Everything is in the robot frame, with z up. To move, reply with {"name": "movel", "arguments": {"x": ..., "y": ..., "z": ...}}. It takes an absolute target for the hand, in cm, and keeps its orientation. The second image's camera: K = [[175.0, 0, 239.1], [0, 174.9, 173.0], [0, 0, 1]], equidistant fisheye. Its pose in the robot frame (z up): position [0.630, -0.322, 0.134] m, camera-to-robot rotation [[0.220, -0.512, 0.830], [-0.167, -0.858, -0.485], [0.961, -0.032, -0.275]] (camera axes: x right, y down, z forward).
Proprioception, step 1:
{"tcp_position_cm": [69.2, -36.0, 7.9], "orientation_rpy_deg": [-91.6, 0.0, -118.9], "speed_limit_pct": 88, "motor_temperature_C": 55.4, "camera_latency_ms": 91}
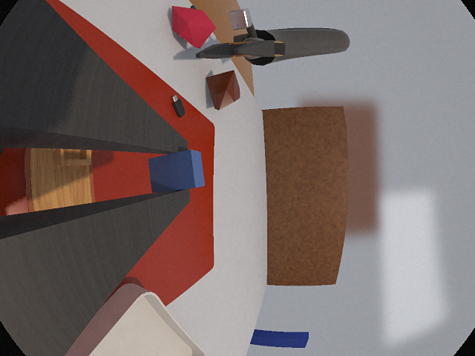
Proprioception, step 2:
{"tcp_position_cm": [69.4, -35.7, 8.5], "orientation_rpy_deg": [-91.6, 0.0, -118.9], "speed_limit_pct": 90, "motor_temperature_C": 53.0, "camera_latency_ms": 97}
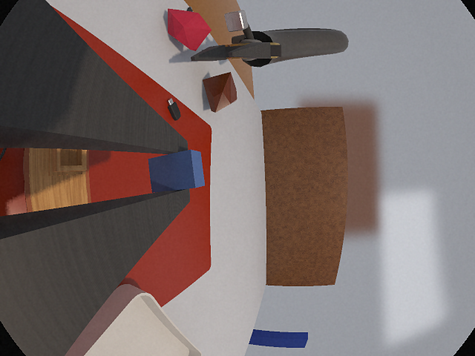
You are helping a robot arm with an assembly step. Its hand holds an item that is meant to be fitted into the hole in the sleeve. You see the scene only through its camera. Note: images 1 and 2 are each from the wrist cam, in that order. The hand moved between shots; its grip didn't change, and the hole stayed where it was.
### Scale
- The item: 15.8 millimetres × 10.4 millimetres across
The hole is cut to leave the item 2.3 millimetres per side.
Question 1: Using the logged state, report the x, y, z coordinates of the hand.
[69.4, -35.7, 8.5]
